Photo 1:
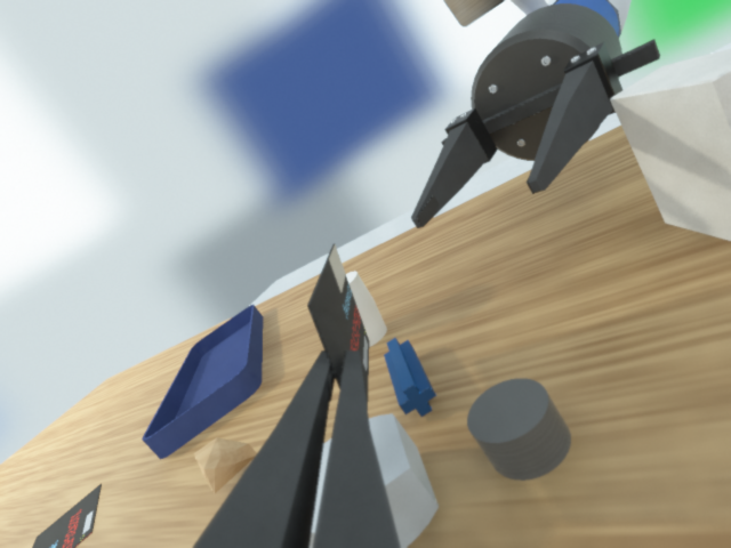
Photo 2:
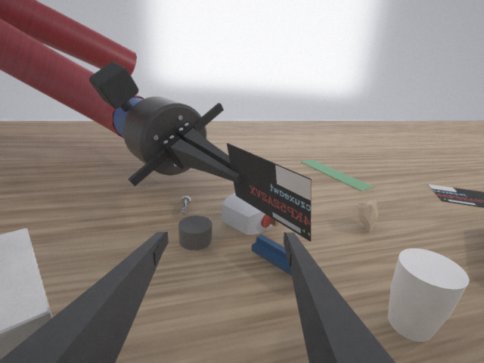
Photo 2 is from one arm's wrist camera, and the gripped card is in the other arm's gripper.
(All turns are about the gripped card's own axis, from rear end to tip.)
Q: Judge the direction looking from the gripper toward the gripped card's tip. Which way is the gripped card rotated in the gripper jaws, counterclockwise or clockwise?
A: counterclockwise
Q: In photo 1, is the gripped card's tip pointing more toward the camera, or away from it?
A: away
